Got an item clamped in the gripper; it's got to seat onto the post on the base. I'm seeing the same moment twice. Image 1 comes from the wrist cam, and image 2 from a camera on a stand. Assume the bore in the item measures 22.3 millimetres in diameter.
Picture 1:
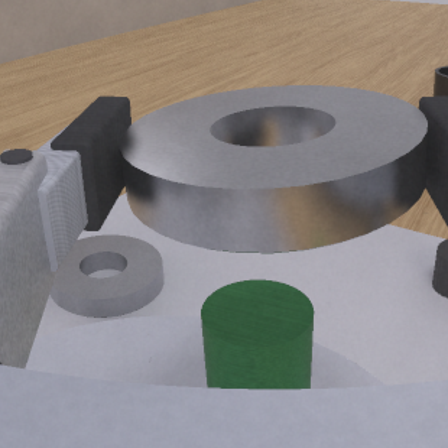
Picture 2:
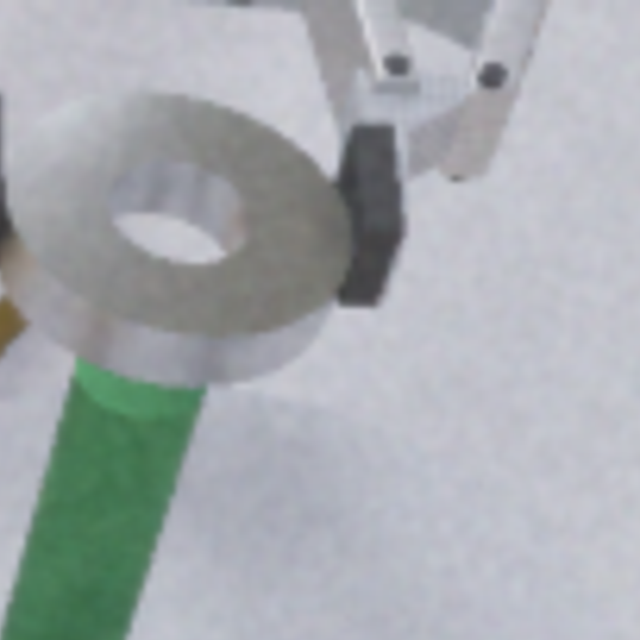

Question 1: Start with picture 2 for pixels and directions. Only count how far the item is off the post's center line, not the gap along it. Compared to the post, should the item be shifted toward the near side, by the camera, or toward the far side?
Toward the far side, 6.4 mm.
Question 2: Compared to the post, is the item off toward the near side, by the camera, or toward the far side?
Toward the near side, 6.4 mm.
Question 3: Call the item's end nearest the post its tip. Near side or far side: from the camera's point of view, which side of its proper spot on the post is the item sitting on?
Near side
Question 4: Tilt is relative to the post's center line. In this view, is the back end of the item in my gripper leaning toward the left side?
No
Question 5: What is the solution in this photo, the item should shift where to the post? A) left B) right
B
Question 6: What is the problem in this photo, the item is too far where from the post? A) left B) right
A
